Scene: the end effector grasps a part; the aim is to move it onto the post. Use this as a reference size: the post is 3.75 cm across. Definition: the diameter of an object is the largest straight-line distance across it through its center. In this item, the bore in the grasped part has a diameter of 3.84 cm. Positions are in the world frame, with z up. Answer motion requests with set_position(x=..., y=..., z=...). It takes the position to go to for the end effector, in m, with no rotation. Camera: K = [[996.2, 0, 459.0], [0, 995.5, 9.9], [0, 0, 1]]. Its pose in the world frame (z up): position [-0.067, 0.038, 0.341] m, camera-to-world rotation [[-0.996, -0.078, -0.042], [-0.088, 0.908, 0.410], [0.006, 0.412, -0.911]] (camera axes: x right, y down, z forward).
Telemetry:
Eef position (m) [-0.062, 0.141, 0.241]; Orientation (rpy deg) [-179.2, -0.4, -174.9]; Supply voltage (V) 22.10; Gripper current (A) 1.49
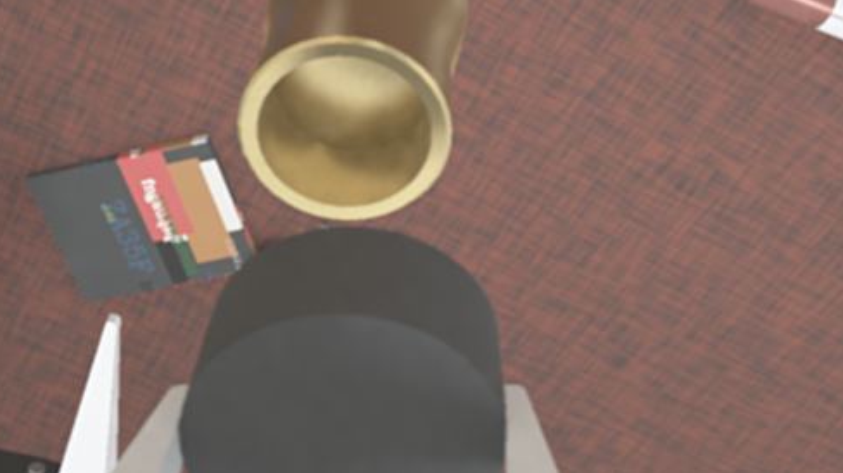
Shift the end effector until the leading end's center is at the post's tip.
set_position(x=-0.056, y=0.131, z=0.201)
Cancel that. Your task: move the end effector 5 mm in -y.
set_position(x=-0.062, y=0.136, z=0.241)
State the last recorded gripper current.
1.49 A
